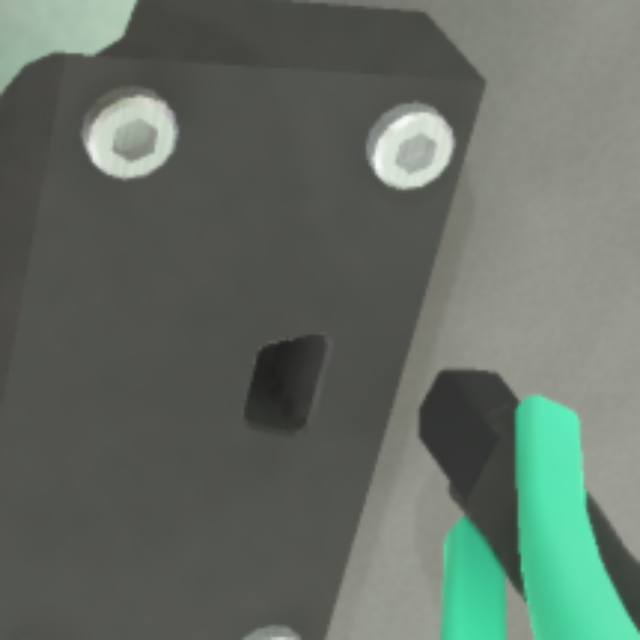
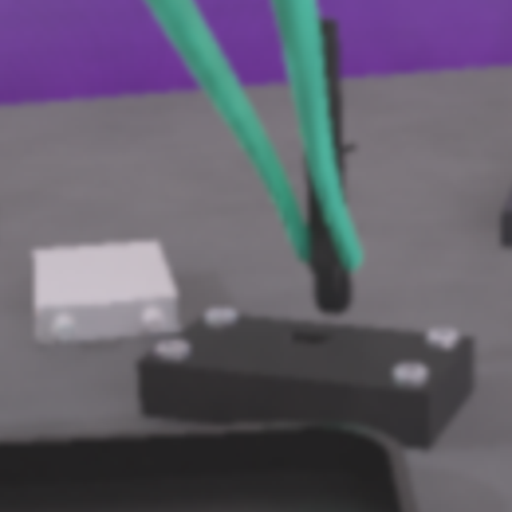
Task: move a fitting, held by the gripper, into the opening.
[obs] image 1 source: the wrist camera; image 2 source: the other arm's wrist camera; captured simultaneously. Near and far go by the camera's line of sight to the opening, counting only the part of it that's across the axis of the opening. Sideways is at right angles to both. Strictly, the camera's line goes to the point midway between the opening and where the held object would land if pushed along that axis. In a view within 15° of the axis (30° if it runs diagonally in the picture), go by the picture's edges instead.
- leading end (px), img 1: x=444, y=394
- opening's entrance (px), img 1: x=285, y=385
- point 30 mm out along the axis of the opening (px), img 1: x=426, y=613
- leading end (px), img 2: x=331, y=312
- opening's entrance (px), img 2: x=307, y=337
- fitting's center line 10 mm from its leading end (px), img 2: x=329, y=270
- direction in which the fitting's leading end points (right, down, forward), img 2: [0.02, 0.96, 0.27]
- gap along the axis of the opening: 1.2 mm
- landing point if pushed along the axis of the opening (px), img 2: x=332, y=317
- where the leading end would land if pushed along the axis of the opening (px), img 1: x=438, y=386

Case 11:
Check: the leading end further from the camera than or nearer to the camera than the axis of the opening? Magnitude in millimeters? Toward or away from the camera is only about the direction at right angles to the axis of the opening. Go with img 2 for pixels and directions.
13.0 mm further

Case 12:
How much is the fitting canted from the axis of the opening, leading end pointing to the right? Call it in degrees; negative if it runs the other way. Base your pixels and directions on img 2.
+1

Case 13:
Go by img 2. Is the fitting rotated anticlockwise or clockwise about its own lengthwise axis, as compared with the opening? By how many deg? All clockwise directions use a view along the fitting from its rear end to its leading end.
13° clockwise

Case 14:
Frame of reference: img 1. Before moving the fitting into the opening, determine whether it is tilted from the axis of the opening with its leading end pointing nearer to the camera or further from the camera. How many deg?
1° further
